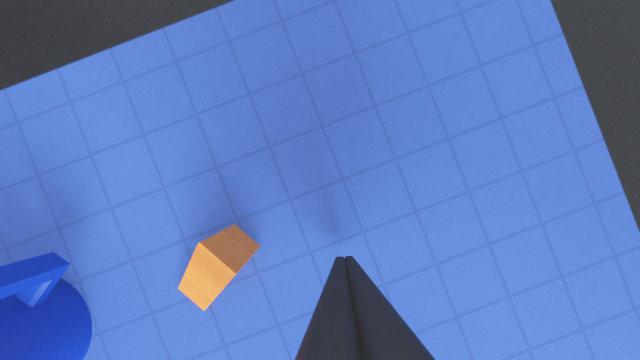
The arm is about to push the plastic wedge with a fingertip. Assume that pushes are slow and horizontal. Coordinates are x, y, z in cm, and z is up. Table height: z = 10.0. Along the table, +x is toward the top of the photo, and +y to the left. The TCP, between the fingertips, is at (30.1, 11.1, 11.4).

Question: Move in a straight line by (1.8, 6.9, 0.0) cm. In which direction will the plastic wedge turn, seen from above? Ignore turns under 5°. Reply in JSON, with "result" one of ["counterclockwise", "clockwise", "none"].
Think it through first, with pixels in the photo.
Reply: The push goes from (344, 261) to (231, 232).
In the photo, it goes mostly left.
The center of mass is at (218, 265).
The push's line passes above the center of mass.
Pushing left, above the center of mass, turns it counterclockwise.
Answer: {"result": "counterclockwise"}

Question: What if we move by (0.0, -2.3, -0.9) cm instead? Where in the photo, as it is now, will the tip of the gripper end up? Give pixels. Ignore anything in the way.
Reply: (378, 257)
